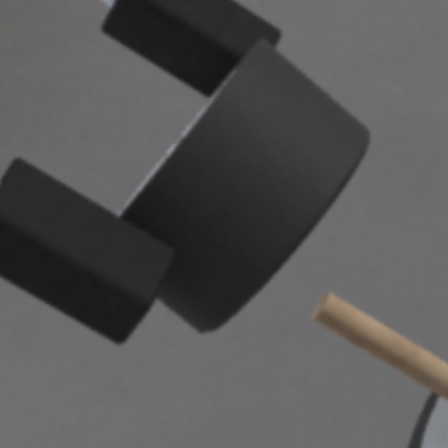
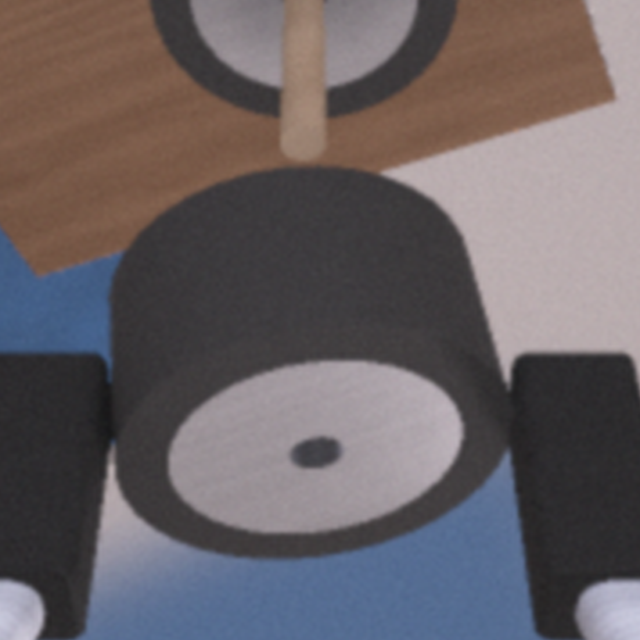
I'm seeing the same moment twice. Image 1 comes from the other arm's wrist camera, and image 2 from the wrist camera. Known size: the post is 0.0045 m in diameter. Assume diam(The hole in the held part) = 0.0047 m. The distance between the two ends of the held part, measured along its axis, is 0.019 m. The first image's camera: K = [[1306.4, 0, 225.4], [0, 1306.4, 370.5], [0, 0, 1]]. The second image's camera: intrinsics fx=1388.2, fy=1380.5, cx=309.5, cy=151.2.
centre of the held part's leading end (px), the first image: (286, 234)
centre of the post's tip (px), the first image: (320, 305)
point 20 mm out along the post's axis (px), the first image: (196, 231)
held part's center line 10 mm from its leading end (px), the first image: (227, 185)
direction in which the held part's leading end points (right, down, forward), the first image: [0.77, 0.62, 0.16]
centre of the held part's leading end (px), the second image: (290, 289)
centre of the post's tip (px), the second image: (303, 143)
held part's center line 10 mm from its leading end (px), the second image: (303, 373)
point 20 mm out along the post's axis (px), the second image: (302, 288)
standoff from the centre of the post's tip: 10 mm
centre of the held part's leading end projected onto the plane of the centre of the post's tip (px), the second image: (291, 216)
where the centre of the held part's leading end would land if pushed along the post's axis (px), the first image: (352, 275)
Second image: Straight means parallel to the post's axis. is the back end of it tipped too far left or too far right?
right
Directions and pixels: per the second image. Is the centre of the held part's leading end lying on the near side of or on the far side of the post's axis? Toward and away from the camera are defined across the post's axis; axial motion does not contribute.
far side
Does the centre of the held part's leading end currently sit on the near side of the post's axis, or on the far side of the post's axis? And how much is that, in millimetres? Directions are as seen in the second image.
far side, 10 mm
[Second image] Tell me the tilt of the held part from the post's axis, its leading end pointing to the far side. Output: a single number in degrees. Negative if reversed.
-4.4
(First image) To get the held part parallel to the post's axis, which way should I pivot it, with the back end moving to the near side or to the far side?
near side
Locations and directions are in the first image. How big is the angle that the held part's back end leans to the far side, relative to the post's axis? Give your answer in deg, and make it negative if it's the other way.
1.8
